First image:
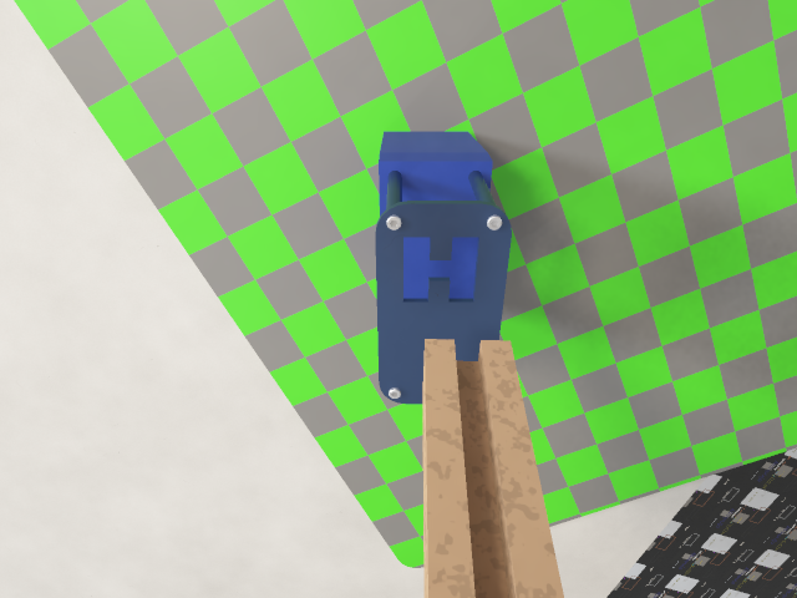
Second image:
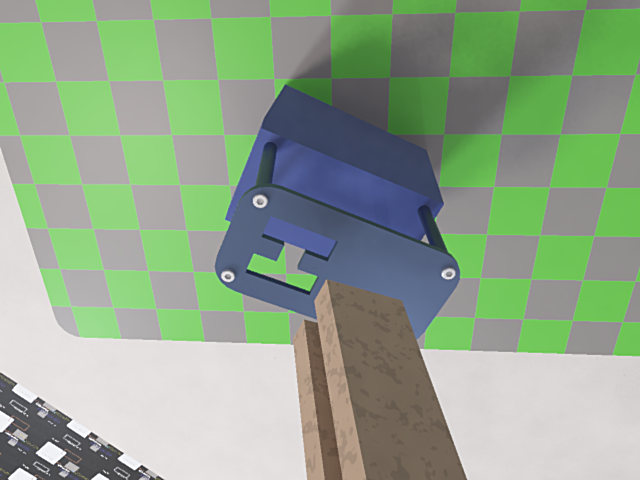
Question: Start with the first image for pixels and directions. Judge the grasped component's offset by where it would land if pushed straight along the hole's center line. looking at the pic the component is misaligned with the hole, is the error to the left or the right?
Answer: to the right
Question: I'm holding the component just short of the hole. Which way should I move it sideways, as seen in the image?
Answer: Left.
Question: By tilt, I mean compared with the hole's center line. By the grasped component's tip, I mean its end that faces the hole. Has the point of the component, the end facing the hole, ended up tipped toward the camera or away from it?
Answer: Toward the camera
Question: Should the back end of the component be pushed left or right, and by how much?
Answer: Right, 3°
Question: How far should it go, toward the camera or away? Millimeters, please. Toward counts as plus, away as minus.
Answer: +16 mm
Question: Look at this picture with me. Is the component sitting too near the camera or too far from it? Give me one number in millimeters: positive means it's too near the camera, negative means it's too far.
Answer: -16 mm
